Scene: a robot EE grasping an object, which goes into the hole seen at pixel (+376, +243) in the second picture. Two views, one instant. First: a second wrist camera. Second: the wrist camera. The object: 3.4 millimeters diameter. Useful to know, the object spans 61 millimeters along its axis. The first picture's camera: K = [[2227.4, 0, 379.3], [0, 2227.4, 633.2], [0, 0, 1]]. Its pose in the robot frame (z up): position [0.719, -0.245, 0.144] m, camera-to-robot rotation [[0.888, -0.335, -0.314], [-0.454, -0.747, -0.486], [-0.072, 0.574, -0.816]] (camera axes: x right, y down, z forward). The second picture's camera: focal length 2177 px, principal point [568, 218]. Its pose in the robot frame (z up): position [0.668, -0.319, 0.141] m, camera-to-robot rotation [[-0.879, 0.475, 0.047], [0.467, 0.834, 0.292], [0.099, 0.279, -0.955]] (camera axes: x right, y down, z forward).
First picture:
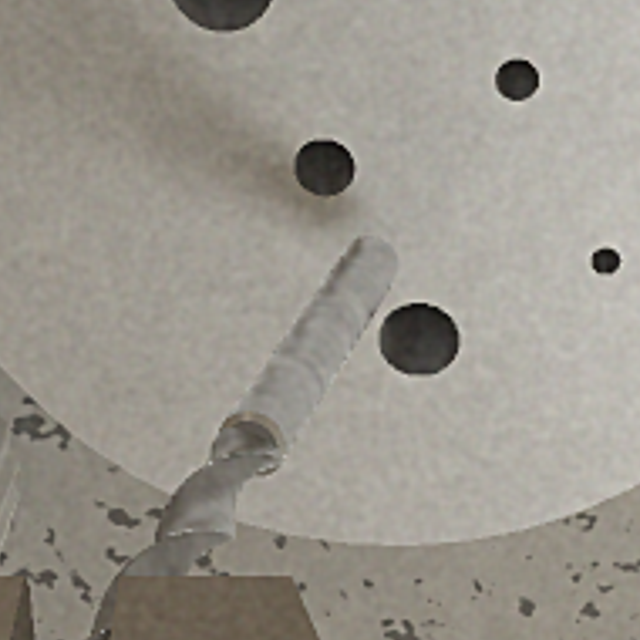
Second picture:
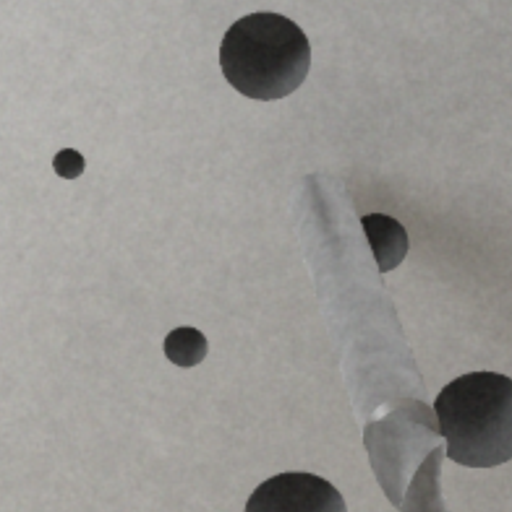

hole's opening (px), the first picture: [324, 167]
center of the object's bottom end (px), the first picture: [372, 262]
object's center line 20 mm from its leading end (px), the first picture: [288, 389]
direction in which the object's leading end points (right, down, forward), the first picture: [0.21, -0.46, 0.86]
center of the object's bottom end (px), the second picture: [317, 198]
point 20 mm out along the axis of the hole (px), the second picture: [383, 364]
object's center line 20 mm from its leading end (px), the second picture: [375, 360]
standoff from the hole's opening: 0.41 cm
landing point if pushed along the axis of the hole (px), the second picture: [318, 178]
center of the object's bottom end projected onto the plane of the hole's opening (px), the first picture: [377, 231]
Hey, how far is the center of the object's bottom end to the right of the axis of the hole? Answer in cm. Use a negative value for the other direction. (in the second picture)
-0.32
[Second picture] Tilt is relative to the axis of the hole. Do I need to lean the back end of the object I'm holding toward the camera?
Yes.
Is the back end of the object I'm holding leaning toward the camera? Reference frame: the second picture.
No.
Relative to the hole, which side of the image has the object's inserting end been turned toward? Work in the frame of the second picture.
Left
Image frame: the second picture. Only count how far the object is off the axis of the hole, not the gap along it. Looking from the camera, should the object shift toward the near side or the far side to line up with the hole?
Far side
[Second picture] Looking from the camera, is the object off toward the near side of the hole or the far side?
Near side
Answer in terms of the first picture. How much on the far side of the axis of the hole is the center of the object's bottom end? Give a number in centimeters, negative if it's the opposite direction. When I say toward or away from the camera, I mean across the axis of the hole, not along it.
0.33
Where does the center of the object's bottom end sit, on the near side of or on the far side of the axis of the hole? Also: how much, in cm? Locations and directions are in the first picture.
0.33 cm to the far side
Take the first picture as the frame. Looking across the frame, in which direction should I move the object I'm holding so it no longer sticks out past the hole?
To the left.
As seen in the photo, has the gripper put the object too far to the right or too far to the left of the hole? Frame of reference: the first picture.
It has put it too far to the right.
